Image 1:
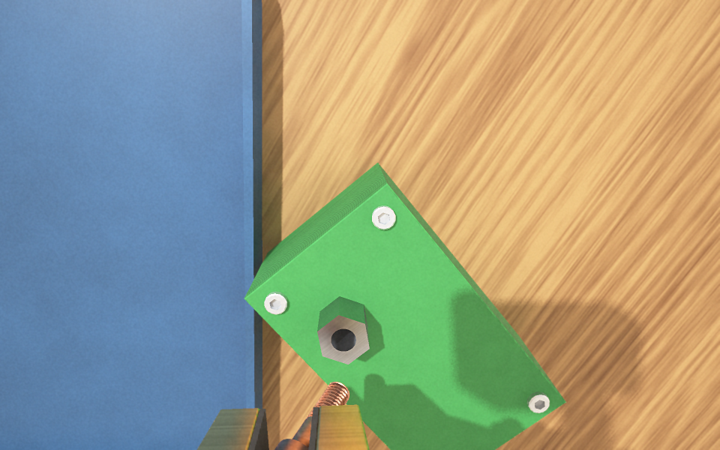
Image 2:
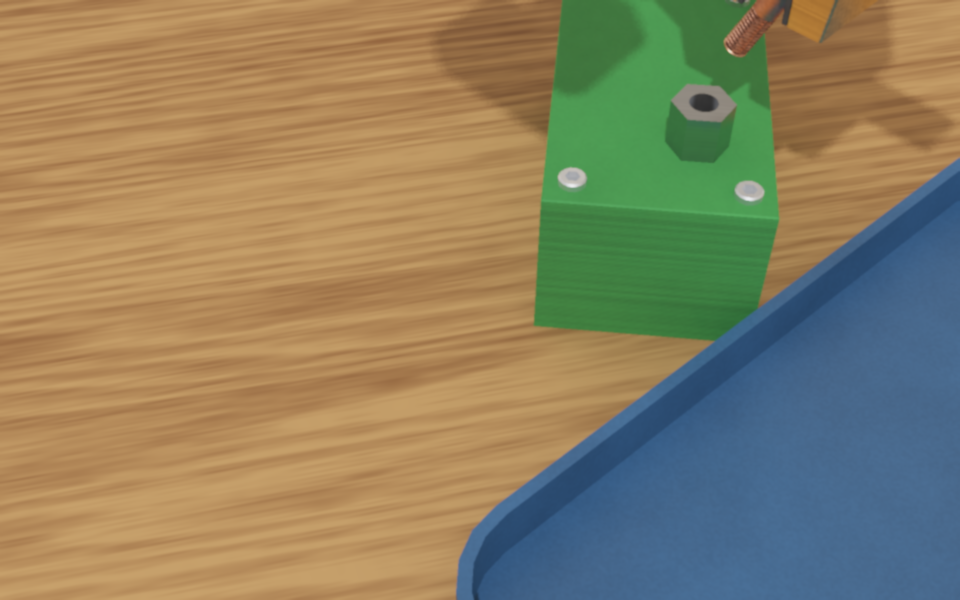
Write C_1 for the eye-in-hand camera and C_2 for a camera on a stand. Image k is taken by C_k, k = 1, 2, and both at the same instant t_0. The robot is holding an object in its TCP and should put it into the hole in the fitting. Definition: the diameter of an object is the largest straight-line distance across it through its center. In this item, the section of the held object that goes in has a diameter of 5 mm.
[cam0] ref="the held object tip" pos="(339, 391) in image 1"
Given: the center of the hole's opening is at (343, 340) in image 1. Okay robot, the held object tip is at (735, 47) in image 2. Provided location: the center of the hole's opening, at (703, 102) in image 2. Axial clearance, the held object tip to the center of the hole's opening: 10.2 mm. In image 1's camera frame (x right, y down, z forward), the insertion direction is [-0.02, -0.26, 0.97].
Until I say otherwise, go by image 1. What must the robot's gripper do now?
Swing the object's tail end 24° to the right and 8° nearer to the camera, pivoting on its leading end. Shift the object 1 mm to the right and 6 mm nearer to the camera. Then push it straight in.
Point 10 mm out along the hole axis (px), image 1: (343, 364)
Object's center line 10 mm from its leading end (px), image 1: (316, 425)
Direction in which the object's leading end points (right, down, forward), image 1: [0.38, -0.35, 0.86]
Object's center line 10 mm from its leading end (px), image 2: (764, 12)
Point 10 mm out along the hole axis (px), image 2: (711, 59)
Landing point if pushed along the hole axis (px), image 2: (726, 91)
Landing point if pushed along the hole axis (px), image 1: (340, 363)
